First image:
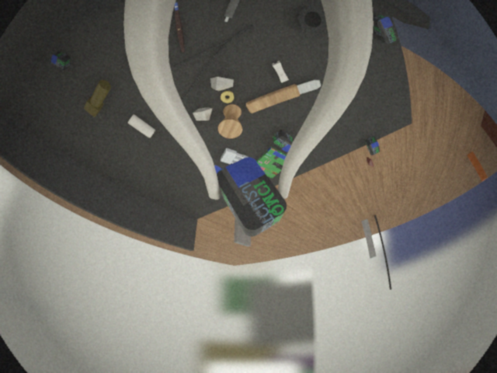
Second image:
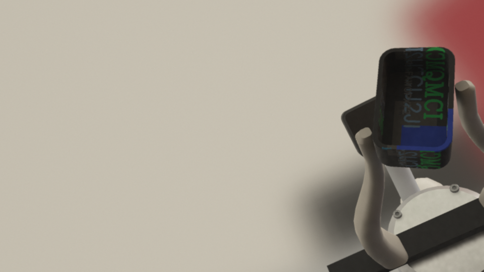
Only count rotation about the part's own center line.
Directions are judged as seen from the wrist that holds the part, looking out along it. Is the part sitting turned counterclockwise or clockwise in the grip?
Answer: counterclockwise
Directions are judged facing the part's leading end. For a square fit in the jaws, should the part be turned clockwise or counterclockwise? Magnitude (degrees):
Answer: counterclockwise, 31°
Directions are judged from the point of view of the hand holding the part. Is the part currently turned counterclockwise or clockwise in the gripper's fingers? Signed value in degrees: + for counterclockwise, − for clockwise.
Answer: +31
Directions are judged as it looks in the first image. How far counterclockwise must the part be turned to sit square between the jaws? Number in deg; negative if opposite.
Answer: -31
